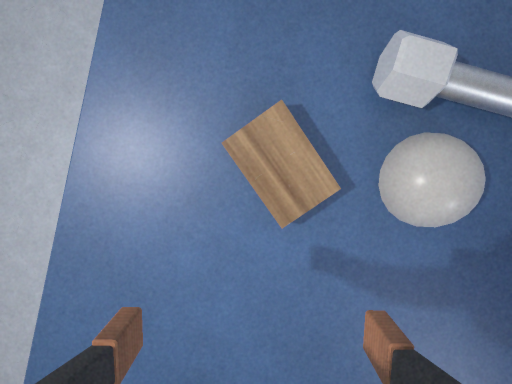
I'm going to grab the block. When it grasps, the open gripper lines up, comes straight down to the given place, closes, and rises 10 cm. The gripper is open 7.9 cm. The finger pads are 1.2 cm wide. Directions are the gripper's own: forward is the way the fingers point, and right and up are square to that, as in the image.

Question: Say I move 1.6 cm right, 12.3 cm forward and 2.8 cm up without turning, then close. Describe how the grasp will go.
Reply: A finger hits the block on the way in.

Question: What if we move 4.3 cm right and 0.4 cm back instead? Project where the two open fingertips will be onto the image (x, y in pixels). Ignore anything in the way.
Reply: [264, 335] and [494, 339]

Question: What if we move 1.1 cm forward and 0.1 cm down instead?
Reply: [154, 311] and [353, 313]

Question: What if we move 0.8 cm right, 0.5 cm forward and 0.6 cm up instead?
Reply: [168, 304] and [380, 307]

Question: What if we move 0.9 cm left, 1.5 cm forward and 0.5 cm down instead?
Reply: [135, 315] and [327, 318]

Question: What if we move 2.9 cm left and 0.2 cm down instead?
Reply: [62, 329] and [282, 332]

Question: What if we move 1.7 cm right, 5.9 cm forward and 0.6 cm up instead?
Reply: [214, 254] and [355, 256]

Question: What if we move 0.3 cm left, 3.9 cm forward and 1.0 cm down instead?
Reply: [167, 298] and [326, 301]
